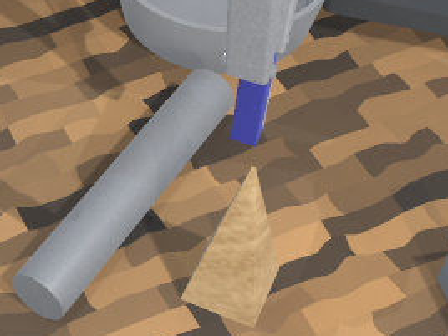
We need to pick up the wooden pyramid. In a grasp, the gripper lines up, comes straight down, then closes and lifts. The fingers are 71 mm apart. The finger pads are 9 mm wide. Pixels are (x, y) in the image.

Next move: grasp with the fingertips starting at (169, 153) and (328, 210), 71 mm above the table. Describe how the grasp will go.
It's held firmly, and lifts cleanly.
